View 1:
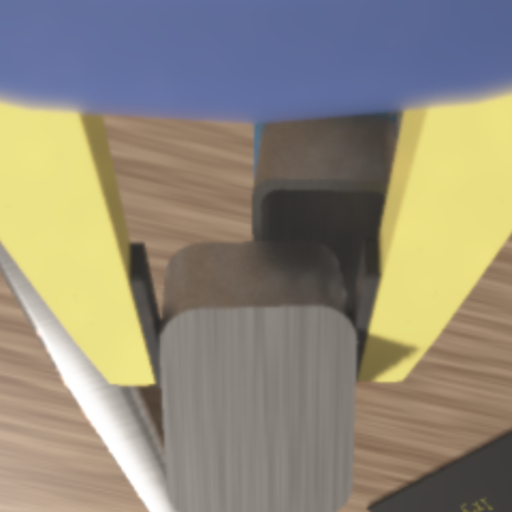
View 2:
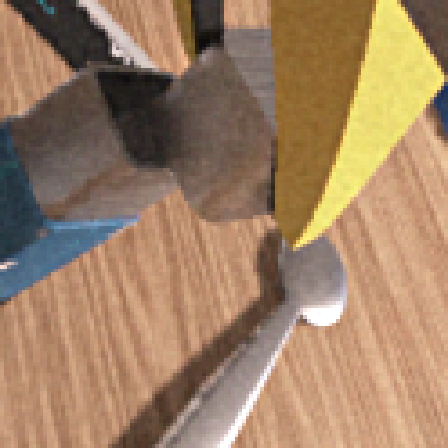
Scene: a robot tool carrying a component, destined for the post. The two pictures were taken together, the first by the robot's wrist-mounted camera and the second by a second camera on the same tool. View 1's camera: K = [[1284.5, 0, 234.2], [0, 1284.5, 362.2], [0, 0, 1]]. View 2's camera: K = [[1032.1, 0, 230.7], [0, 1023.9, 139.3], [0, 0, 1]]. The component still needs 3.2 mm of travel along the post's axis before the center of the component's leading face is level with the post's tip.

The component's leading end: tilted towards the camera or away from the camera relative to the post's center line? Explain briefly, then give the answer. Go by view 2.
If it were straight, the component would be seen about 62° from end-on
It's seen about 55° from end-on
Its rear end leans 62 - 55 = 7° towards the camera, so its leading end points away from the camera
Answer: Away
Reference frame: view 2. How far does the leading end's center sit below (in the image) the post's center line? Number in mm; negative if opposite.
11.8
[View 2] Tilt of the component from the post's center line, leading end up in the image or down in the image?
Down
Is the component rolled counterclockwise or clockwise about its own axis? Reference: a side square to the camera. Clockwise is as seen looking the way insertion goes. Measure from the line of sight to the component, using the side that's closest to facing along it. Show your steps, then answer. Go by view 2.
Across its leading end, its midline runs from (195, 101) to (260, 216)
Square to the camera, that would run from (181, 106) to (273, 209)
So it's rolled about 21° clockwise
Answer: Clockwise
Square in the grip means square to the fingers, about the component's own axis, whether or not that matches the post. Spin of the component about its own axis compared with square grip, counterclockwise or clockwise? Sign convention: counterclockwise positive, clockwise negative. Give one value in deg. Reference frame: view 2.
0
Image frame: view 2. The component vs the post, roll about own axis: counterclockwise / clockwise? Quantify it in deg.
0°
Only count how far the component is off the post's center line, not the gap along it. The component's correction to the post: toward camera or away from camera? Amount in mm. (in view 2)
Toward camera, 6.9 mm.
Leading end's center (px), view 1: (253, 342)
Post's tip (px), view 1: (324, 265)
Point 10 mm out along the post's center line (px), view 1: (322, 308)
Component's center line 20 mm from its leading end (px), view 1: (259, 417)
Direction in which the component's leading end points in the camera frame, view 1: [-0.02, -0.46, 0.89]
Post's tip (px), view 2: (154, 116)
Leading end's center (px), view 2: (227, 157)
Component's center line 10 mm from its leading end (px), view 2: (266, 123)
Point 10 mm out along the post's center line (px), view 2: (201, 85)
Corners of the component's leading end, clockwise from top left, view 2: (133, 105), (249, 97), (312, 205), (200, 229)
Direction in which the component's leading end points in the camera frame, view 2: [-0.61, 0.55, 0.56]
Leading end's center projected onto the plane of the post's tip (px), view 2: (212, 166)
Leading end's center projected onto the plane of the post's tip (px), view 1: (255, 328)
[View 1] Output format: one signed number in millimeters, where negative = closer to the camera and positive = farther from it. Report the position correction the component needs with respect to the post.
-10.8
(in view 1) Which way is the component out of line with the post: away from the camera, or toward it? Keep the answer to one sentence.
It is out of line away from the camera.
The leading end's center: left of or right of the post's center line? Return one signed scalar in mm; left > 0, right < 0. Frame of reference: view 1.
8.4
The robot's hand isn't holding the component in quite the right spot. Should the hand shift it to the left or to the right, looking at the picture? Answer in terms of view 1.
It should shift it to the right.
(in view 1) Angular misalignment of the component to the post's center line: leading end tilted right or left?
Left
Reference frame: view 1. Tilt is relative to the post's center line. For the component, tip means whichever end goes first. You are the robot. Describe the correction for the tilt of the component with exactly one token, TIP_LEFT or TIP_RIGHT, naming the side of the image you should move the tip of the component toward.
TIP_RIGHT
